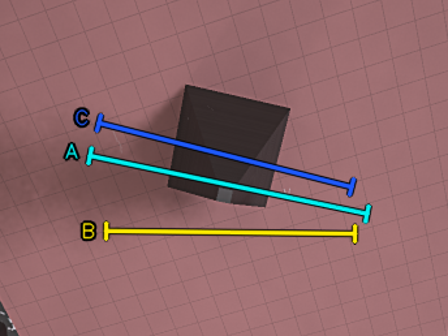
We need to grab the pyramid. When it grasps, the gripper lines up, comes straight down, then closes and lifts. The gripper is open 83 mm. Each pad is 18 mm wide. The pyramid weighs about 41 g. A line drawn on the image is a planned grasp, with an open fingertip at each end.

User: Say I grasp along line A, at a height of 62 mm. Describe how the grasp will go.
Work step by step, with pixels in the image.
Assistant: Open fingertips: (90, 155) and (367, 213)
Way in: clear.
The fingers overlap it by 6 mm from their tips.
Width at the pads: 6 mm
Once gripped, the pads press on it about 15° from head-on.
Weight: about 41 g
Center of mass: (226, 158), 0 mm horizontally from the middle of where it's gripped
The pads can hold that.
Answer: It's held firmly, and lifts cleanly.
